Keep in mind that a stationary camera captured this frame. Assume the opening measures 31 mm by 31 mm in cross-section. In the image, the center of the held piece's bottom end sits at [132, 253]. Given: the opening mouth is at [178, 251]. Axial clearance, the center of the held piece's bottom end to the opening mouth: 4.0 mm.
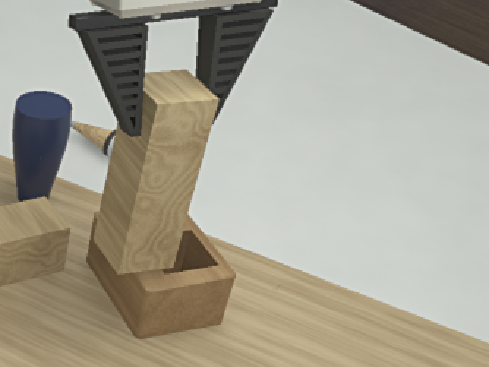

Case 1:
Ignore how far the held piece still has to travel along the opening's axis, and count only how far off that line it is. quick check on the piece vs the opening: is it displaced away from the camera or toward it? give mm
toward the camera, 15.0 mm
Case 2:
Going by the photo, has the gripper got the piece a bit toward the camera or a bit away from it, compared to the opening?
A bit toward the camera, 15.0 mm.
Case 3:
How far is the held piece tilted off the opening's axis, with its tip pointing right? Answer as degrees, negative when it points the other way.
-1.3
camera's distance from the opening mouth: 53.1 cm
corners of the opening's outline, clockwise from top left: [138, 238], [191, 229], [219, 265], [164, 274]
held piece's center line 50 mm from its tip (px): [152, 170]
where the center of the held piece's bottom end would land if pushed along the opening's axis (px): [131, 259]
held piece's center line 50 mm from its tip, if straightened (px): [149, 173]
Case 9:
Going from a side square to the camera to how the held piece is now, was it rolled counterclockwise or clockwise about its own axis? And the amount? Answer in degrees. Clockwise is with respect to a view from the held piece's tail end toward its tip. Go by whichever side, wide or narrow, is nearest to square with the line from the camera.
counterclockwise, 33.1°
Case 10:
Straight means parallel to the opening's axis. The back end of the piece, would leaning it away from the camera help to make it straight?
No
